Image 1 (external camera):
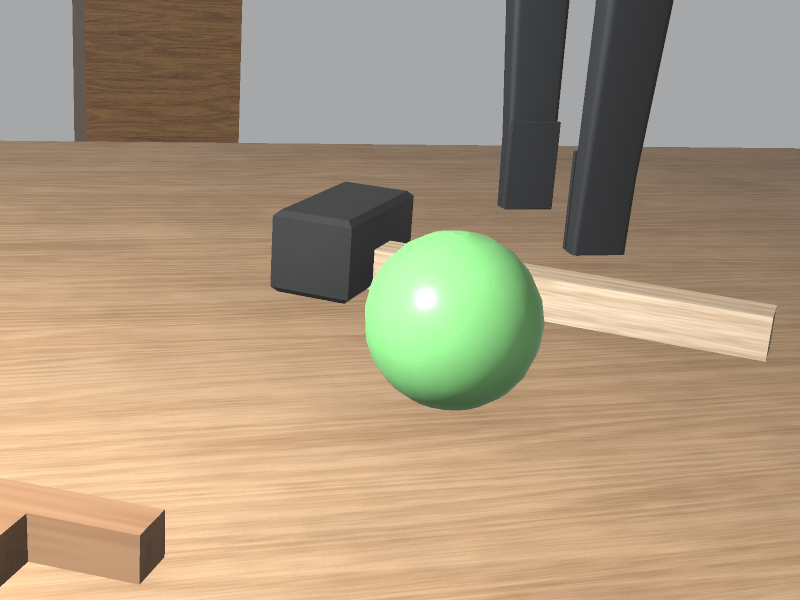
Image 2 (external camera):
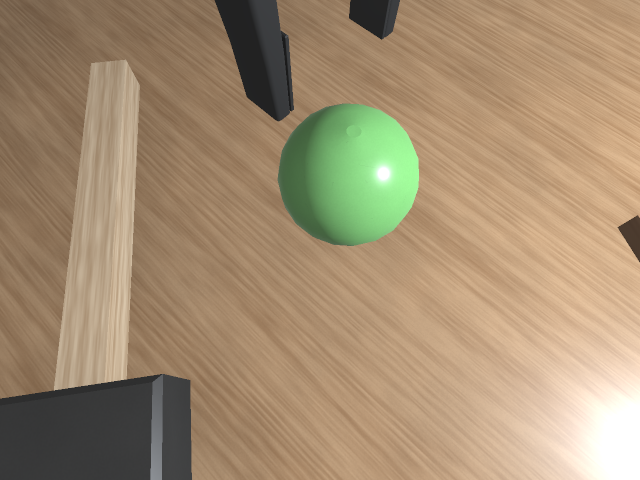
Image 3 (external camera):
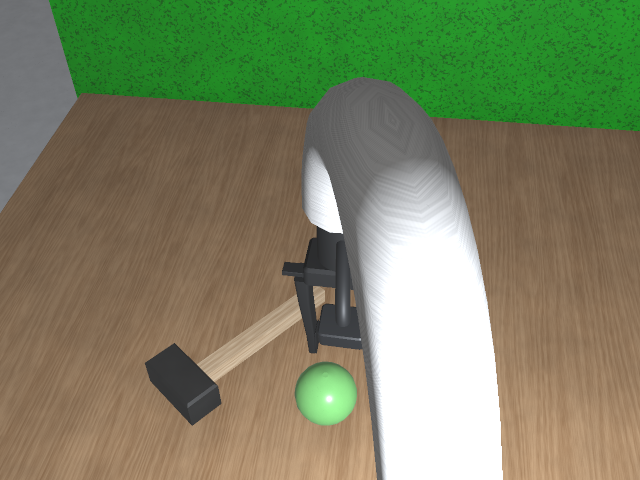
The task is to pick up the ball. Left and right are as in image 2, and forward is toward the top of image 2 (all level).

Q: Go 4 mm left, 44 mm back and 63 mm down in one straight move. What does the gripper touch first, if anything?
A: The ball
